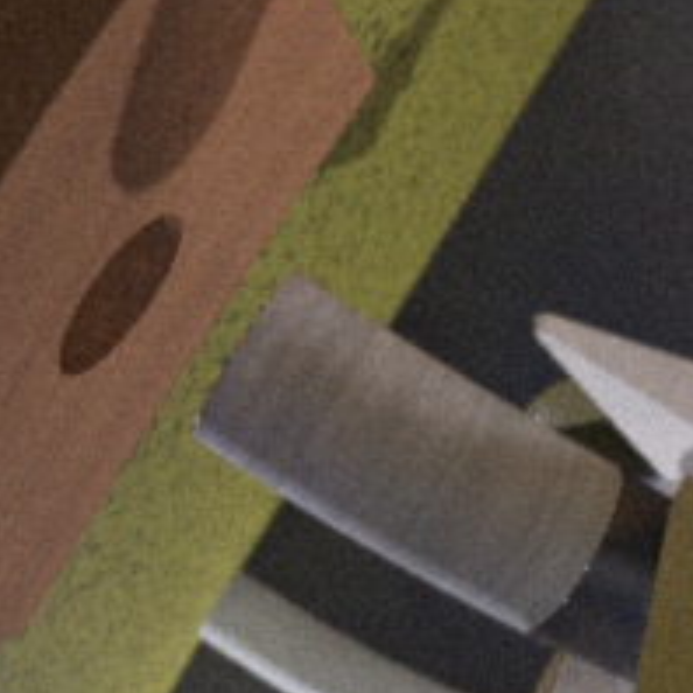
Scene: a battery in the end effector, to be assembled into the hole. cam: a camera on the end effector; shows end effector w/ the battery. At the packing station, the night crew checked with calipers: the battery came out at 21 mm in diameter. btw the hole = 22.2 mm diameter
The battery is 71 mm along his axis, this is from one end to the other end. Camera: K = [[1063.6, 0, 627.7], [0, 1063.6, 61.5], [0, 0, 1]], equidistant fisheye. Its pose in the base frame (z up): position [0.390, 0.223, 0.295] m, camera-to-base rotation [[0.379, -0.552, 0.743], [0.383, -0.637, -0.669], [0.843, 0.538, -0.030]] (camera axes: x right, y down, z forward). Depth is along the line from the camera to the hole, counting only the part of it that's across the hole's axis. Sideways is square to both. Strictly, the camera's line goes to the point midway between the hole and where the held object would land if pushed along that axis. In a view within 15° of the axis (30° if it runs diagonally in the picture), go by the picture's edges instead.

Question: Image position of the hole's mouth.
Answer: (122, 295)
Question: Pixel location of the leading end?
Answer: (242, 352)
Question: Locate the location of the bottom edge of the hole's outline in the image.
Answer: (65, 376)
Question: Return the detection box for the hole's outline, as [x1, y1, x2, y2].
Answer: [58, 212, 183, 376]
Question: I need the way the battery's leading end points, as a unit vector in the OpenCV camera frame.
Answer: [-0.84, -0.54, -0.07]
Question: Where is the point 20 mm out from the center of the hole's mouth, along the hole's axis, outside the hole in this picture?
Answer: (268, 404)
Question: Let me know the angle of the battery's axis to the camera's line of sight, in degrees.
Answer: 85°
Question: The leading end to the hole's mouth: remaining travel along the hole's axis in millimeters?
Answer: 15.0 mm
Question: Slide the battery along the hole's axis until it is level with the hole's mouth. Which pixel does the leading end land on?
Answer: (132, 269)
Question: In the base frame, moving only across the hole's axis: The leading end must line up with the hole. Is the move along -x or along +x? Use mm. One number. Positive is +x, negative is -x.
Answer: -1.7
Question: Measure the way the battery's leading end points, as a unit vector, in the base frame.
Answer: [-0.07, 0.07, -0.99]
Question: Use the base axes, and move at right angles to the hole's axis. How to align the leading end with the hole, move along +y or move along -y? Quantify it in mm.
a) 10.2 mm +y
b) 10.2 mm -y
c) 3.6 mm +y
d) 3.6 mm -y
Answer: d
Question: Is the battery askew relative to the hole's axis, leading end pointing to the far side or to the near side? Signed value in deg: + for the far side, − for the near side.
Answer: -5
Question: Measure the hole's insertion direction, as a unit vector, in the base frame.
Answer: [0.00, 0.00, -1.00]
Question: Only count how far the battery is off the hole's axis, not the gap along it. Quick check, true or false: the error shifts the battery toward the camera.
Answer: True
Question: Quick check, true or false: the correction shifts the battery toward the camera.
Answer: False
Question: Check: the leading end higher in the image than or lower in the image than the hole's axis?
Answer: higher
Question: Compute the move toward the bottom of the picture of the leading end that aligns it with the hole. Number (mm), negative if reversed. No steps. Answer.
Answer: 2.9
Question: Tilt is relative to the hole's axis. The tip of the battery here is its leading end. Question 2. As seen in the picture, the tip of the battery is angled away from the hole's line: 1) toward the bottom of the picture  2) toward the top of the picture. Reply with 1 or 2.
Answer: 1
